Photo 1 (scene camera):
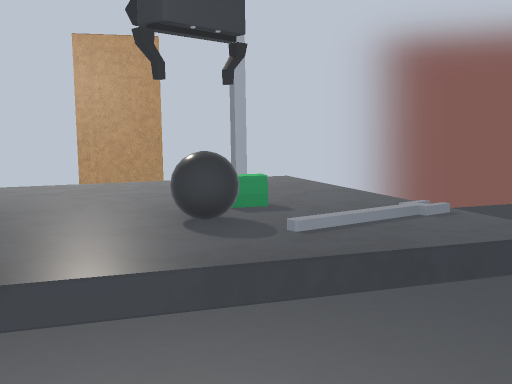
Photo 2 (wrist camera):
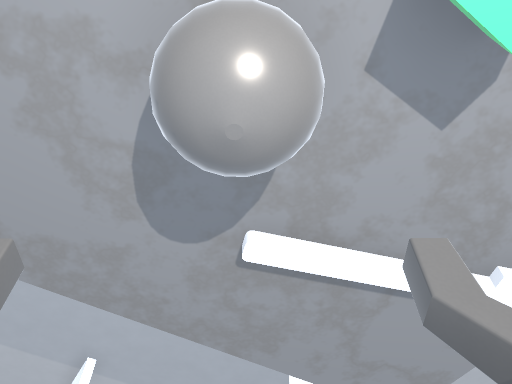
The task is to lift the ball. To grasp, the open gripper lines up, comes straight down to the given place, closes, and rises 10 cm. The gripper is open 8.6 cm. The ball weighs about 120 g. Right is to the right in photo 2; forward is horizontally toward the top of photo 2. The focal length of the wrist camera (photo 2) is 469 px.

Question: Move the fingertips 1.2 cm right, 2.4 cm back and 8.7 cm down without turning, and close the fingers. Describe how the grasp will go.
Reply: It slips out of the fingers as they lift.

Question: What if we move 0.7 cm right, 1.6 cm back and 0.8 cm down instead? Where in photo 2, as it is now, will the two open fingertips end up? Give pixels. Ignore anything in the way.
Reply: (78, 278) and (412, 278)

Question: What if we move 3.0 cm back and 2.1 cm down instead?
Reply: (78, 281) and (368, 281)

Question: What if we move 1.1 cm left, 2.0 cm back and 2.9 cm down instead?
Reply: (41, 236) and (331, 236)
